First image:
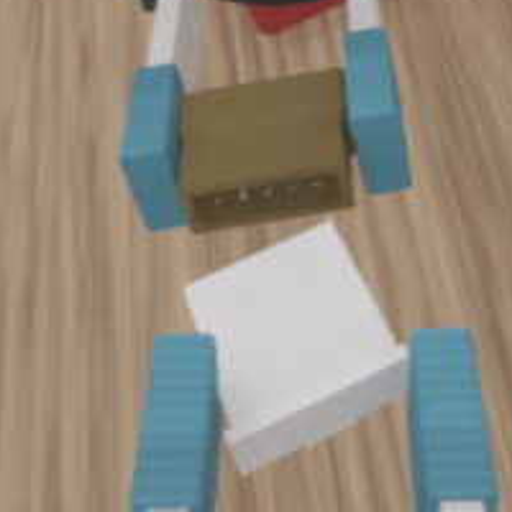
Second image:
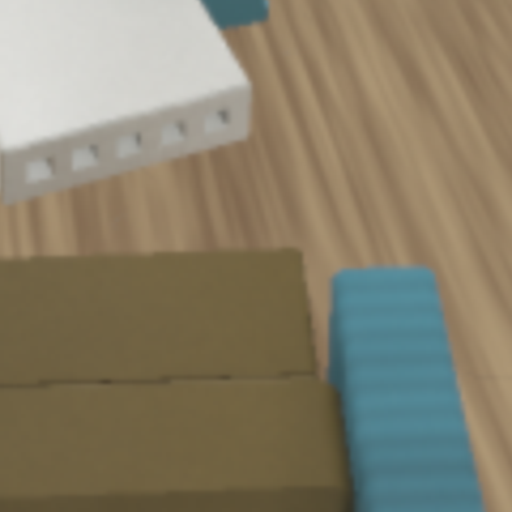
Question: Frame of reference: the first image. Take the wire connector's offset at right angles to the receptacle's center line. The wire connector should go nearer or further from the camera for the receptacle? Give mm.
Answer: Further, 1.8 mm.

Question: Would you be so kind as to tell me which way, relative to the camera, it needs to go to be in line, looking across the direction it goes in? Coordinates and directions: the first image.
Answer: Away from the camera

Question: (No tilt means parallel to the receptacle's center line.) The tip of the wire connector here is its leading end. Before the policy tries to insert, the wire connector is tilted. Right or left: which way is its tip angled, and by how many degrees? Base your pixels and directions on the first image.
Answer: Left, 18.5 degrees

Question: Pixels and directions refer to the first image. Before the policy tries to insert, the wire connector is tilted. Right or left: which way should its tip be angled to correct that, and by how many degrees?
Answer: Right, 18.5 degrees

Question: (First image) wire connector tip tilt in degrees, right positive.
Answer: -18.5

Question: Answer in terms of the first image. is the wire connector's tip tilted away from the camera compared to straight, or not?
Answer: yes

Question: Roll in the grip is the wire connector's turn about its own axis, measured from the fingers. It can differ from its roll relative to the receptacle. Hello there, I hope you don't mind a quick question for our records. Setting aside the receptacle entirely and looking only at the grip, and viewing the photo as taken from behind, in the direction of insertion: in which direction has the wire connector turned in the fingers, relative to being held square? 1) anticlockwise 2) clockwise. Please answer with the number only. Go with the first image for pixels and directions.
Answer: 1

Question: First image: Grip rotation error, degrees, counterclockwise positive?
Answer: +12.7°
